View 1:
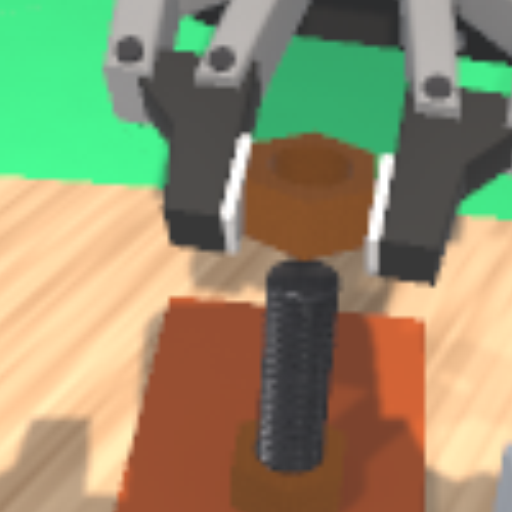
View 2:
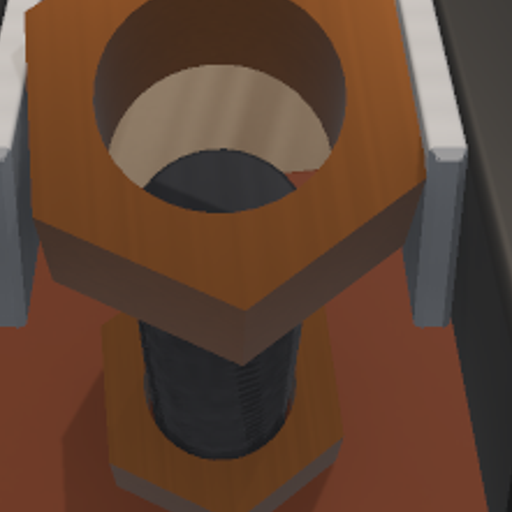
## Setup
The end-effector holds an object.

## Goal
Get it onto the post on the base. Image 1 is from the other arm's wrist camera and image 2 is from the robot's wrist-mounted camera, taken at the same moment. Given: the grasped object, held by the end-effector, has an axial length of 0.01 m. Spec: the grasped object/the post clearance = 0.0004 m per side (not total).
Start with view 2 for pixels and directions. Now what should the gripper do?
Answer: It's lined up and straight, so guide it straight on.
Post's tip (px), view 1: x=303, y=276
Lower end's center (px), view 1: x=307, y=223
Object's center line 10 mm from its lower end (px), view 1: x=312, y=166
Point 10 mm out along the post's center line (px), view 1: x=308, y=223
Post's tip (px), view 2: x=219, y=233
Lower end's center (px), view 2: x=219, y=167
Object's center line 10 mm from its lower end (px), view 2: x=219, y=92
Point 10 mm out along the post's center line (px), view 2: x=219, y=174
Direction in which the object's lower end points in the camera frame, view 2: [0.00, 0.53, 0.85]
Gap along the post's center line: 10.2 mm
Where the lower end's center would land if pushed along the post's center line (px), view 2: x=219, y=228
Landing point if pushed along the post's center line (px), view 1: x=303, y=277
